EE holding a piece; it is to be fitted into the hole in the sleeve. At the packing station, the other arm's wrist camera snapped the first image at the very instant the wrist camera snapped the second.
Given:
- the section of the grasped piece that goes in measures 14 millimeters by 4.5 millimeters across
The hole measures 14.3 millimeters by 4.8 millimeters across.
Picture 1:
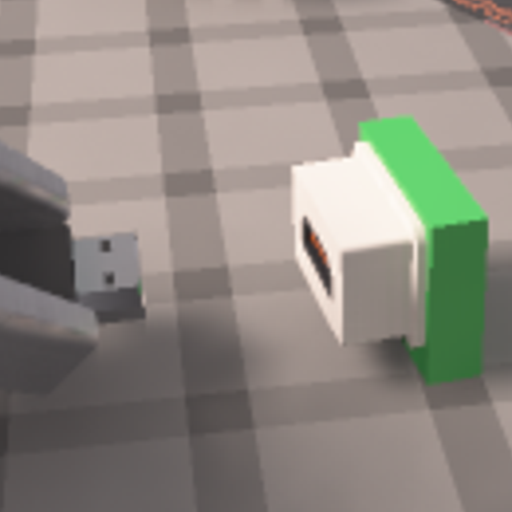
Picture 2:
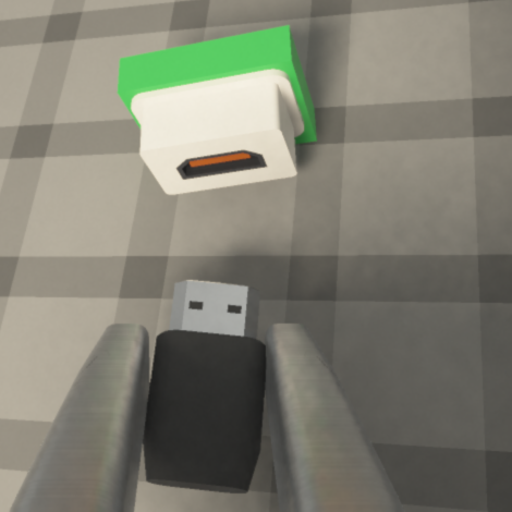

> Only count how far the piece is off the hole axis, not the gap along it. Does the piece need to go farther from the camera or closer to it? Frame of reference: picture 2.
Farther from the camera, by 2.1 mm.
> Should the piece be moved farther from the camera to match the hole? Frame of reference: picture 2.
Yes
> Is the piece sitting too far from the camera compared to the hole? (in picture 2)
No
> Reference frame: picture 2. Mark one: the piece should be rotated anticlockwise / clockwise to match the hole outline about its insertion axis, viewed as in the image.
anticlockwise
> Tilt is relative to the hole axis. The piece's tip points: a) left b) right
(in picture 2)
b
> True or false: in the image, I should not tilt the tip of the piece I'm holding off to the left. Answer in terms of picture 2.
False
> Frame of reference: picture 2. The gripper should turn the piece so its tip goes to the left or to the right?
So the tip goes to the left.
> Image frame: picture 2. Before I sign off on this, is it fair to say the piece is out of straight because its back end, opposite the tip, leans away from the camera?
Yes
